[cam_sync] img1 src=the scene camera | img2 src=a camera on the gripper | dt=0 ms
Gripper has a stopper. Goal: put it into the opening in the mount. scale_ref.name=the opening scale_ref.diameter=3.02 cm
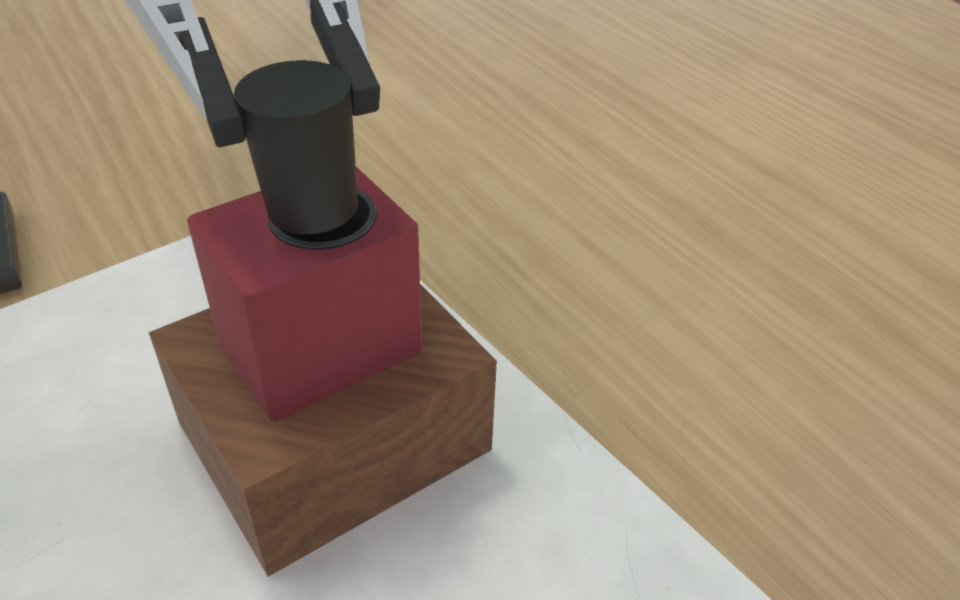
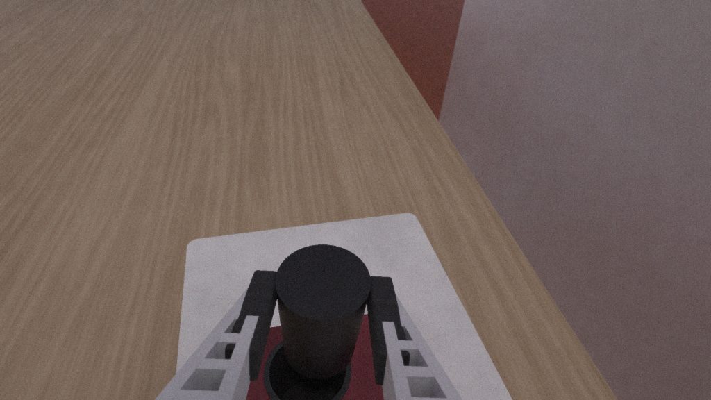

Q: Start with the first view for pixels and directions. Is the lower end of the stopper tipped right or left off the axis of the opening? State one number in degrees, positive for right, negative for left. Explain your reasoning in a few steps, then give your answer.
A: Lower end at (312, 205)
30 mm back along its center line: (298, 120)
If it were straight, that would be at (301, 119)
The difference has a component of 3.0 px left
At about 3.58 px/mm, that's 3.0 / 3.58 = 0.8 mm
Its top leans asin(0.8 / 30) = 2° that way, so its lower end points right
Answer: +2
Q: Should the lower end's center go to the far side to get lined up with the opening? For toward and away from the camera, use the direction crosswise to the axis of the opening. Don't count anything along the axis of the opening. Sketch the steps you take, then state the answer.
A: The first view: lower end at (312, 205), opening at (322, 213)
The second view: lower end at (319, 344), opening at (308, 369)
Let g be the gap along the axis, d the offset away from the first view's camera, and s the offset to the right in the first view
s ≈ -2.7 mm
In the first view it looks 2.5 mm out along the axis: 0.81 g + 0.59 d = 2.5
In the second view it looks 8.8 mm out along the axis: 0.46 g - 0.84 d + 0.28 s = 8.8
Solving: g = 8.1 mm, d = -6.9 mm
Answer: yes
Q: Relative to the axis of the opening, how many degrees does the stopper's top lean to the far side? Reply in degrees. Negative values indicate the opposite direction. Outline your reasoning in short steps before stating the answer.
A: If it were straight, the stopper would be seen about 55° from end-on
It's seen about 54° from end-on
Its top leans 55 - 54 = 1° to the near side, so its lower end points to the far side
Answer: -1
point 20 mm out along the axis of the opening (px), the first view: (315, 160)
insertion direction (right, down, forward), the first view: [-0.03, 0.74, 0.67]
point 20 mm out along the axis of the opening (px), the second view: (307, 342)
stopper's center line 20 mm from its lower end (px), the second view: (321, 315)
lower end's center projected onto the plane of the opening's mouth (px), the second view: (319, 355)
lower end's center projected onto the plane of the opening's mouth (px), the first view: (315, 226)
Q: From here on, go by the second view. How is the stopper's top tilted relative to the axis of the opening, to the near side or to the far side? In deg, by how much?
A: 0°
